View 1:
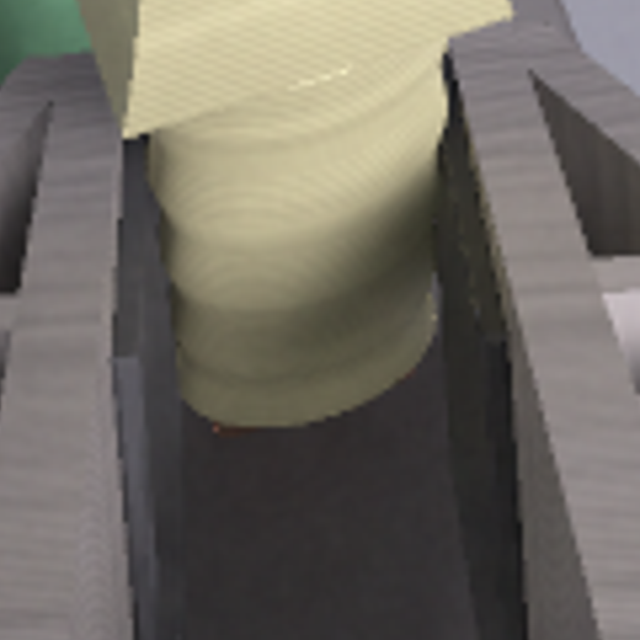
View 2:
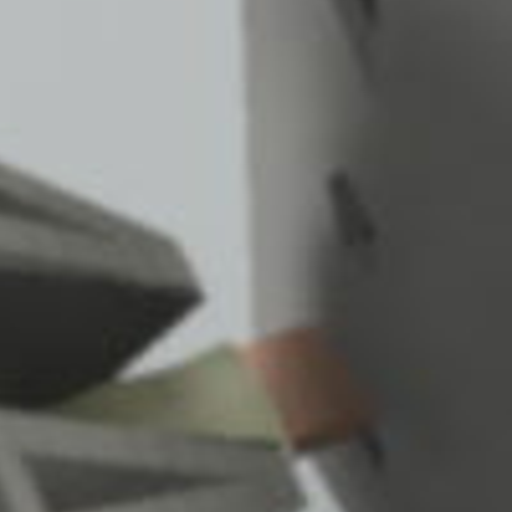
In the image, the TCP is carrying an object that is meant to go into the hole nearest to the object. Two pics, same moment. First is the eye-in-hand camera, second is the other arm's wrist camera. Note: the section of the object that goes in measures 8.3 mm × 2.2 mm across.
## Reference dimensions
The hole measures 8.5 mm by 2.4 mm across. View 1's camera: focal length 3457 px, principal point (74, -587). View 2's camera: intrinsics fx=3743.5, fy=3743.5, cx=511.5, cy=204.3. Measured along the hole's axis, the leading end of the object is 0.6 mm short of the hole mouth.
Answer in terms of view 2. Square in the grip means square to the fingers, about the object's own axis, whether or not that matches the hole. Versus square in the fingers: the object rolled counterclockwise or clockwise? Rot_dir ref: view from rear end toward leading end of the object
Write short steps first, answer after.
Across its leading end, its midline runs from (318, 336) to (367, 414)
Square in the fingers, that would run from (318, 327) to (366, 423)
So it's rolled about 15° counterclockwise
So: counterclockwise
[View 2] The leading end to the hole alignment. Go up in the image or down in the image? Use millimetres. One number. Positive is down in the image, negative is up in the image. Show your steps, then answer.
Leading end at (342, 375), hole at (352, 414)
Gap along the axis ≈ 0.6 mm
Pushed straight in, it lands at (351, 371)
Its miss has a component of 40.7 px up in the image
Scale that way ≈ 15.95 px/mm
Offset = 40.7 / 15.95 = 2.6 mm
So: 2.6
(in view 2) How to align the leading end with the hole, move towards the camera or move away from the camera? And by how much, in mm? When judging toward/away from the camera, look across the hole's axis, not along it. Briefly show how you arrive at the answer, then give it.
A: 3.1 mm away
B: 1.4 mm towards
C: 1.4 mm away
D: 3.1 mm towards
View 2: leading end at (342, 375), hole at (352, 414)
View 1: leading end at (307, 389), hole at (273, 302)
Let g be the gap along the axis, d the offset away from view 2's camera, and s the offset downward in view 2
s ≈ -2.6 mm
In view 2 it looks -0.3 mm out along the axis: 0.96 g + 0.27 d = -0.3
In view 1 it looks -3.5 mm out along the axis: 0.32 g + 0.87 d + 0.37 s = -3.5
Solving: g = 0.6 mm, d = -3.1 mm
So: A
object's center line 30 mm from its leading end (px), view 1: (296, 112)
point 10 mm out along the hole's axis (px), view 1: (266, 217)
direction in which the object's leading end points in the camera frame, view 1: [0.07, 0.55, 0.83]
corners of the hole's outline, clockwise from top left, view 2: (323, 355), (382, 451), (382, 475), (323, 379)
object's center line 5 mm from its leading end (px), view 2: (269, 402)
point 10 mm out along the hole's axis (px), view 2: (207, 469)
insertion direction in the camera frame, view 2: [0.89, -0.32, 0.32]
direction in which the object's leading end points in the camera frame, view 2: [0.89, -0.32, 0.32]
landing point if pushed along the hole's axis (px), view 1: (307, 394)
